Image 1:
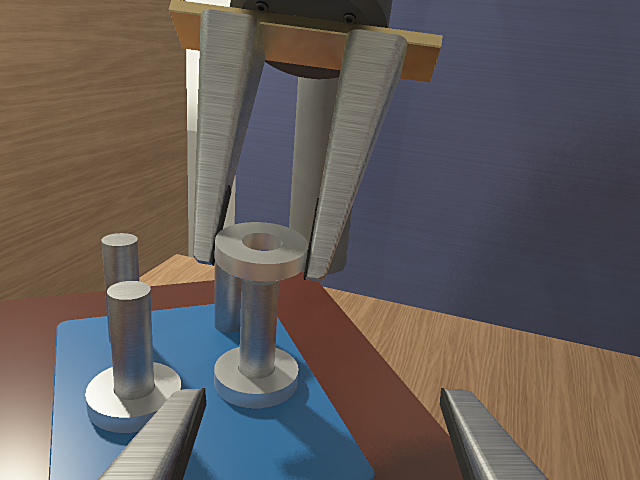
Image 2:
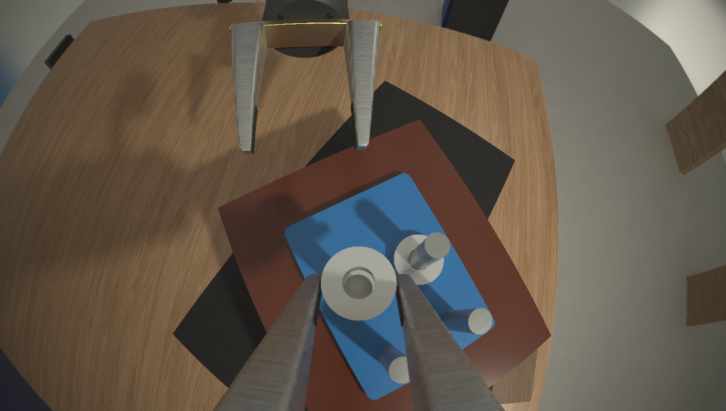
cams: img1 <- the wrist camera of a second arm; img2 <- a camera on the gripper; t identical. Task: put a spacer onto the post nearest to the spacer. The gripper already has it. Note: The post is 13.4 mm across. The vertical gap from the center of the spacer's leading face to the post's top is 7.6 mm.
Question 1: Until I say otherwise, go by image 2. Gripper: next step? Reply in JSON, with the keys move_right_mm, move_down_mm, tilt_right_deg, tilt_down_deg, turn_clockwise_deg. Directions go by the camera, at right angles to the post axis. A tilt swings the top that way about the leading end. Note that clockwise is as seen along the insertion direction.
{"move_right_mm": 0.0, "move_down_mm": 1.0, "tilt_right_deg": 2, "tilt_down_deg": 4, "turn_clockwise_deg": 0}
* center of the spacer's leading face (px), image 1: [260, 258]
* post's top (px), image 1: [260, 277]
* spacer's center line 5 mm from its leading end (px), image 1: [261, 245]
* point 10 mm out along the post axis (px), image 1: [261, 251]
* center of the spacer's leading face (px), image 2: [358, 285]
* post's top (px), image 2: [358, 288]
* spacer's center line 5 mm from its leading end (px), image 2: [358, 283]
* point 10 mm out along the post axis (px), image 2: [359, 286]
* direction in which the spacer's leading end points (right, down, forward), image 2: [0.00, 0.43, 0.90]
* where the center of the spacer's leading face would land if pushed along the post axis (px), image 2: [358, 286]
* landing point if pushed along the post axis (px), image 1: [260, 278]

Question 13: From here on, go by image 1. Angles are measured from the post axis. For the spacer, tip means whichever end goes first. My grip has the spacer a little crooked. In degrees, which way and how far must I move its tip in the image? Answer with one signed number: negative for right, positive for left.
-2°
